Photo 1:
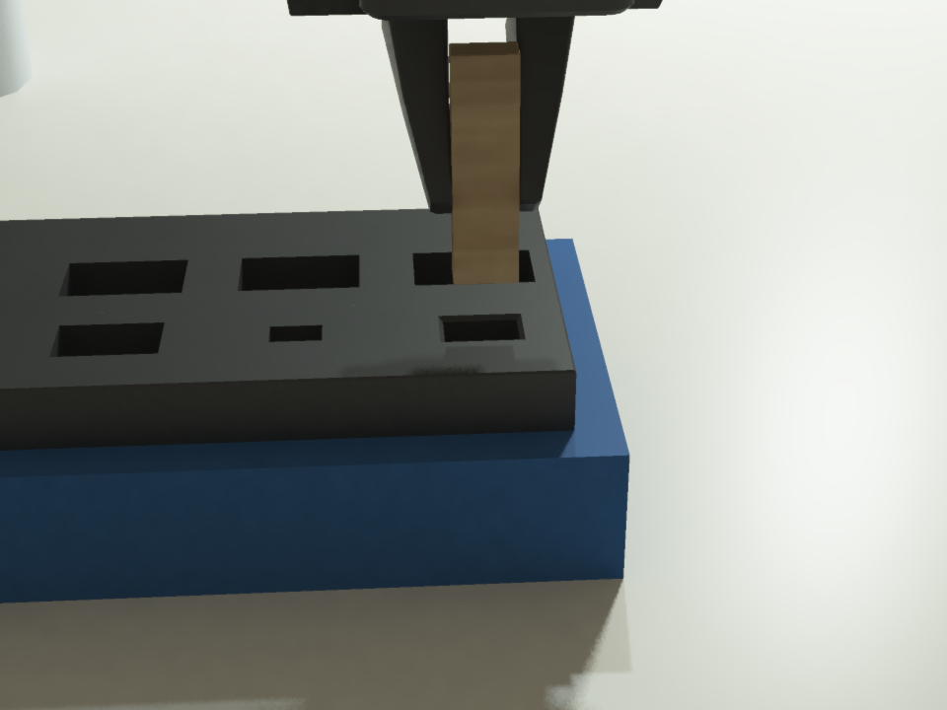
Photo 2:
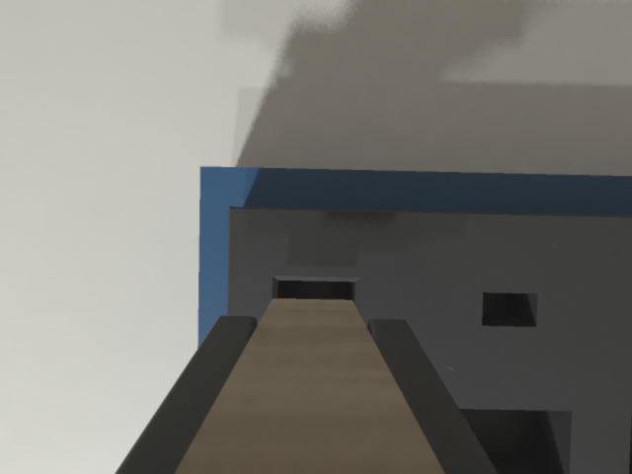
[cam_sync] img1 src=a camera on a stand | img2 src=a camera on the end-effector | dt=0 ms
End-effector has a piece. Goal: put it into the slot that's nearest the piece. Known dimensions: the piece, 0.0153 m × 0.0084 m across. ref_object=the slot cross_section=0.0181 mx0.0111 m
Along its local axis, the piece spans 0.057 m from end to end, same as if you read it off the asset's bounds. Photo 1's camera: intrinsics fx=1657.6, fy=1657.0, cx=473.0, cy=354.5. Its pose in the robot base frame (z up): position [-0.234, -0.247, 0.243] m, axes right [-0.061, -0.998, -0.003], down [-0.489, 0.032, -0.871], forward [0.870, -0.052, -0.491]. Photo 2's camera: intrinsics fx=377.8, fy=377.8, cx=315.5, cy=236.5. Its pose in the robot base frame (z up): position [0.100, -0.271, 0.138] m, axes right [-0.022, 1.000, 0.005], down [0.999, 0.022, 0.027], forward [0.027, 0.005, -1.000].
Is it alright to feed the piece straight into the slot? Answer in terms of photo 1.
Yes. It's lined up and straight, so guide it straight in.
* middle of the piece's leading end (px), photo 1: (485, 276)
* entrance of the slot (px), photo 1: (481, 327)
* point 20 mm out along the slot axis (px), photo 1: (481, 253)
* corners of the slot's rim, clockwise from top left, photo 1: (442, 317), (516, 315), (520, 337), (444, 339)
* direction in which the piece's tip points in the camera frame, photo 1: [0.01, 0.87, 0.49]
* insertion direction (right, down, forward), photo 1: [0.00, 0.87, 0.49]
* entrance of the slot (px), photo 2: (316, 305)
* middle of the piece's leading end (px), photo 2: (311, 320)
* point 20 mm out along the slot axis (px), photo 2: (316, 329)
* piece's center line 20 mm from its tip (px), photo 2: (311, 355)
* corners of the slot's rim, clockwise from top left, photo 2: (277, 280), (356, 282), (354, 330), (276, 328)
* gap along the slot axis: 13.8 mm
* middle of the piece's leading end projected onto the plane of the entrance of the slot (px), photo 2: (312, 305)
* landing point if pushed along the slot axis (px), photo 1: (485, 327)
